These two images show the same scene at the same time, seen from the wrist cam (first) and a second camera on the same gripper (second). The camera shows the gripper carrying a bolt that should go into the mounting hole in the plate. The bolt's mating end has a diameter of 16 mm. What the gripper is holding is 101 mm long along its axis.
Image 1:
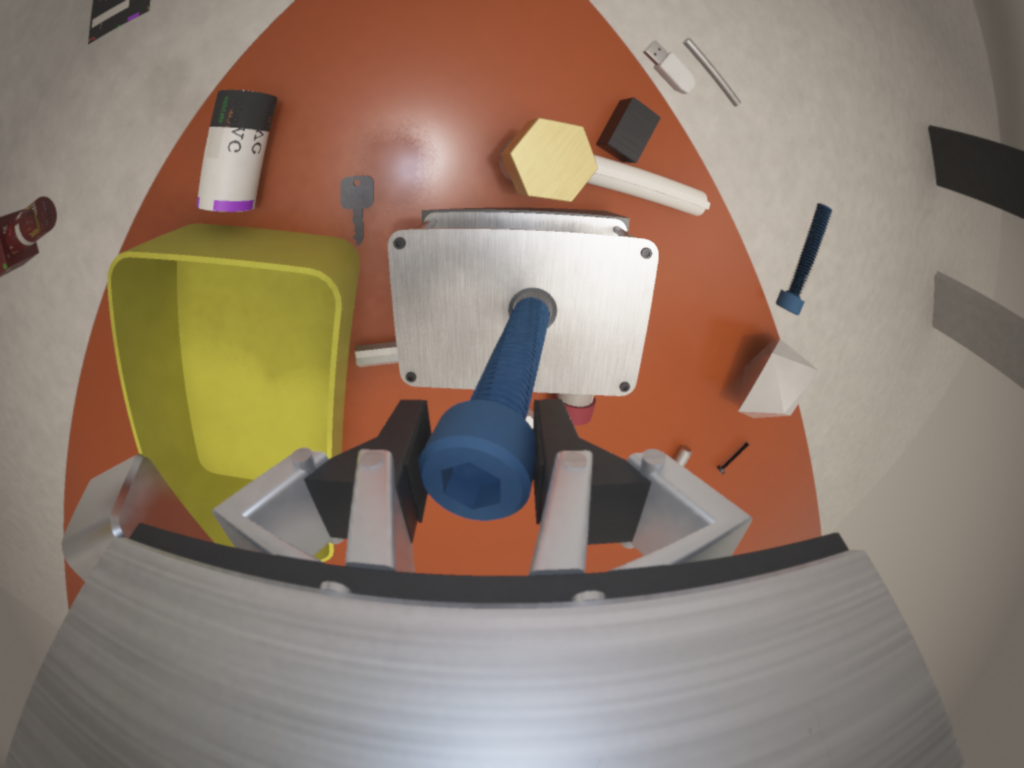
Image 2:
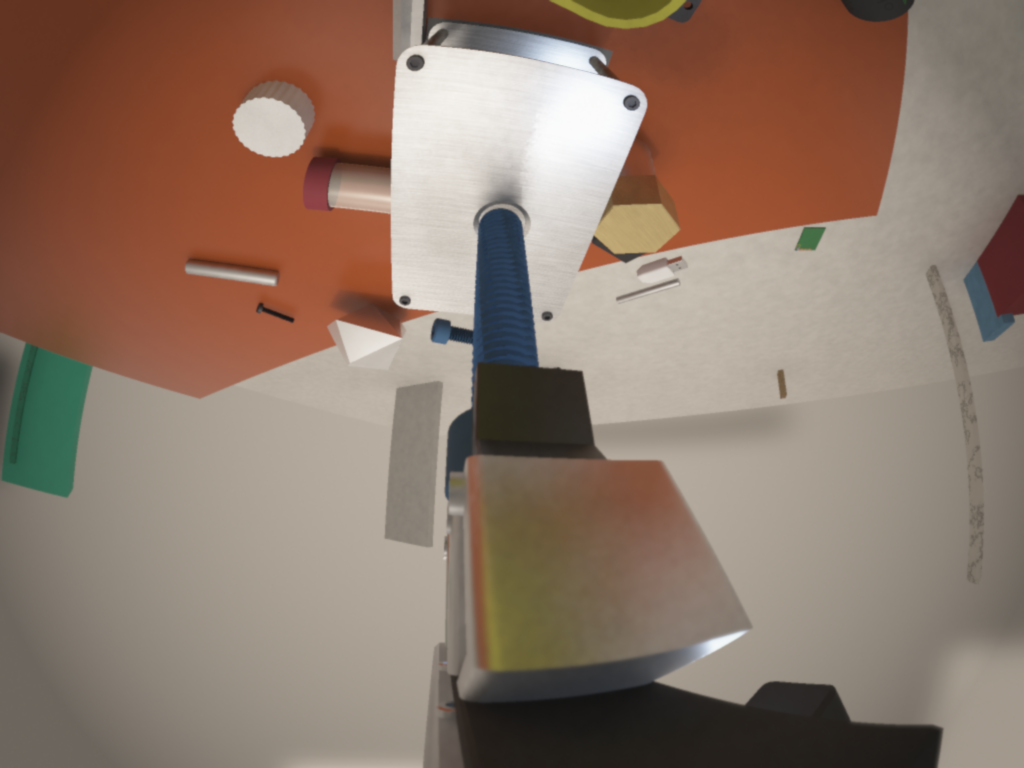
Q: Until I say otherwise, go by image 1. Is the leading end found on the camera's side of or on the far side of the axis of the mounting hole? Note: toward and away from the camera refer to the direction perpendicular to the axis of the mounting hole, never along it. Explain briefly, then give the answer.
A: Image 1: leading end at (531, 314), mounting hole at (532, 310)
Image 2: leading end at (500, 226), mounting hole at (502, 224)
Let g be the gap along the axis, d the offset away from image 1's camera, and s the offset to the right in image 1
s ≈ -0.5 mm
In image 1 it looks 1.3 mm out along the axis: 0.35 g + 0.94 d = 1.3
In image 2 it looks 0.7 mm out along the axis: 0.58 g - 0.11 d + 0.81 s = 0.7
Solving: g = 2.0 mm, d = 0.6 mm
=> far side

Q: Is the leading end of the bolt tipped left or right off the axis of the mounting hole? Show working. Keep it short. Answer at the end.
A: Leading end at (531, 314)
50 mm back along its center line: (511, 370)
If it were straight, that would be at (531, 371)
The difference has a component of 19.8 px left
At about 3.23 px/mm, that's 19.8 / 3.23 = 6.1 mm
Its back end leans asin(6.1 / 50) = 7° that way, so its leading end points right
=> right
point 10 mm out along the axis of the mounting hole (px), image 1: (532, 319)
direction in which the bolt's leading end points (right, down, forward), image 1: [0.17, -0.50, 0.85]
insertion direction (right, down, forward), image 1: [0.04, -0.51, 0.86]
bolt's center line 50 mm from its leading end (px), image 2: (503, 317)
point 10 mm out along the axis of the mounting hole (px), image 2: (502, 241)
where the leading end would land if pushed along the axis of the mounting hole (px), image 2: (500, 223)
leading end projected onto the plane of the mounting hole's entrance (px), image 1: (531, 312)

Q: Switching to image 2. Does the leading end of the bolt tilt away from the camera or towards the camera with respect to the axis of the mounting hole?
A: away

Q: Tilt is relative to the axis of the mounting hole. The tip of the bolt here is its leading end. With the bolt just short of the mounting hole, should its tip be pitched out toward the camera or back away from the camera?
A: Out toward the camera

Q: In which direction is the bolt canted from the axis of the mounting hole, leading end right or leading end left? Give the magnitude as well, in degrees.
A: left, 1°
